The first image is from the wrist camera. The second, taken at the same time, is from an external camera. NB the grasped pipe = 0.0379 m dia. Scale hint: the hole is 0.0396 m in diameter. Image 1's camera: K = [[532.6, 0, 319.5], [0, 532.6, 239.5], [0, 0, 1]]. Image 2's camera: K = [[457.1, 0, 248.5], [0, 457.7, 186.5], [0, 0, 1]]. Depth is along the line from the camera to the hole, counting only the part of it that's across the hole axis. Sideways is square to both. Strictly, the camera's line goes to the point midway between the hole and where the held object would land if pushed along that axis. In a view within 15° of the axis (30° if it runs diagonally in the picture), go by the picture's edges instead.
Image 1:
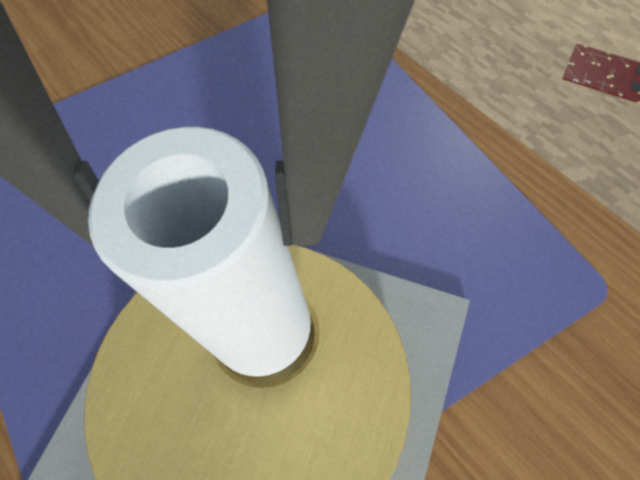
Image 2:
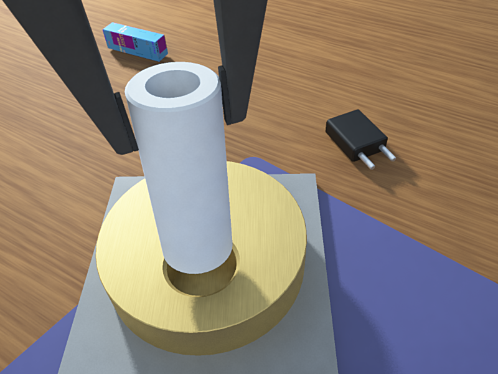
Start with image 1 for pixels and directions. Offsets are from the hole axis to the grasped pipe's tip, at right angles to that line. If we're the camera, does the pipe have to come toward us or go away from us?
away from us

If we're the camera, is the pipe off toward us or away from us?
toward us

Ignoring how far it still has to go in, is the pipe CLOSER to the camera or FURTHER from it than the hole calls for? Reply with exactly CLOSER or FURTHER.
CLOSER

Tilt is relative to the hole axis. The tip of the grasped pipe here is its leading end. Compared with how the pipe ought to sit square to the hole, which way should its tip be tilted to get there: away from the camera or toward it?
Toward it

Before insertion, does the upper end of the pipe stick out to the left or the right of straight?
left

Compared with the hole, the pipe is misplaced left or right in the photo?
Left
